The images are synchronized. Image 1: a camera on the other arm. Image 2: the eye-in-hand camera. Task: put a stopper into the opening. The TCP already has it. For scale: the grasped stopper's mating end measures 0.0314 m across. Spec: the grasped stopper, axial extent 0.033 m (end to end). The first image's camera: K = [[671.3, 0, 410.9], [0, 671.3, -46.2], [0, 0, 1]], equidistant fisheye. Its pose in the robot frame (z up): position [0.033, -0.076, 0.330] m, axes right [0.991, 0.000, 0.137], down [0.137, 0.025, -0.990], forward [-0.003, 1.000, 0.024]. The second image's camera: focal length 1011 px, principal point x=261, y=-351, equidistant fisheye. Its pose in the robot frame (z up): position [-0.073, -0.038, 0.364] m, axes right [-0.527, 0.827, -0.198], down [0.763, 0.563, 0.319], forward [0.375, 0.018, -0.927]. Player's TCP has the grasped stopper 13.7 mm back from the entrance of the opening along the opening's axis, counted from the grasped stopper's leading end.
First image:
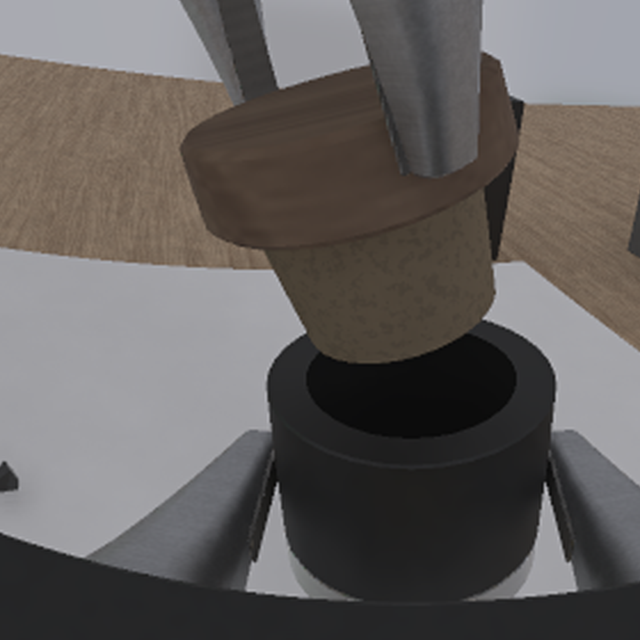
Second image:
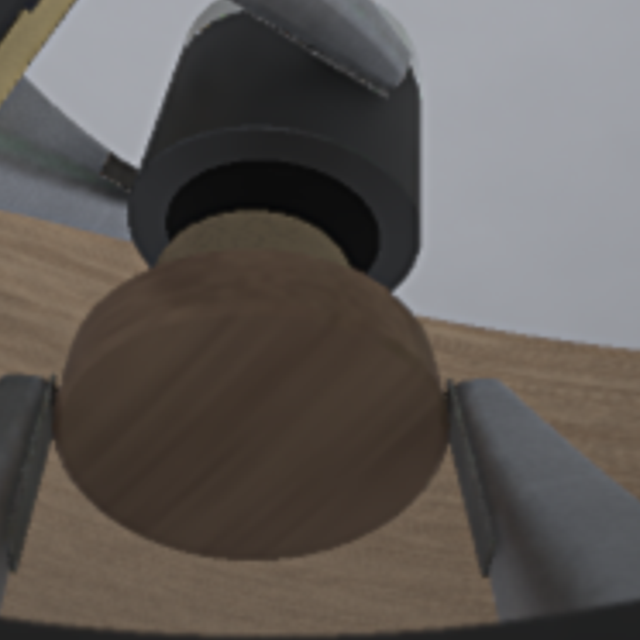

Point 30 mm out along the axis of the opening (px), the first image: x=411, y=200
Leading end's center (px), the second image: x=252, y=291
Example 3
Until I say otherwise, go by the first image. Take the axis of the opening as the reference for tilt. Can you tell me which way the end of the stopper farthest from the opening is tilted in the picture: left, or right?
Left
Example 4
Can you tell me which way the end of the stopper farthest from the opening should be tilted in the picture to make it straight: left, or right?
Right
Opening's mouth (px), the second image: x=271, y=237
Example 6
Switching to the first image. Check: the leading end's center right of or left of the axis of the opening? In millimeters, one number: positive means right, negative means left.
-1.4
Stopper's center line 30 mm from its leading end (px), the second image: x=250, y=434
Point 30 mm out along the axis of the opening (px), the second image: x=243, y=391
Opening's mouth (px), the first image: x=411, y=374
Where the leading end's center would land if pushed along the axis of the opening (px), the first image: x=402, y=382
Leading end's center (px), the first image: x=401, y=308
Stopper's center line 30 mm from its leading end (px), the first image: x=343, y=117
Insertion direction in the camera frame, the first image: [0.00, 1.00, -0.02]
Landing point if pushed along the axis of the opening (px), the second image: x=264, y=226
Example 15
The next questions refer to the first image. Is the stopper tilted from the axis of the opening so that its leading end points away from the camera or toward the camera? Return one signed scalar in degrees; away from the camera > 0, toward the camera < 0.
+1
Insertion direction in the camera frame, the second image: [0.13, -0.21, 0.97]
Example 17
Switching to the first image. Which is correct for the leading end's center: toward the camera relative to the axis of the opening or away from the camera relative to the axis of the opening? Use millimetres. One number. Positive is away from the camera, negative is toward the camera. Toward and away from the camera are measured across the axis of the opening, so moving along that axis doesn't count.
-2.2
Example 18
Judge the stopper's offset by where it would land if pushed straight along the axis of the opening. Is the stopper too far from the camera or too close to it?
Too close to the camera, by 2.2 mm.
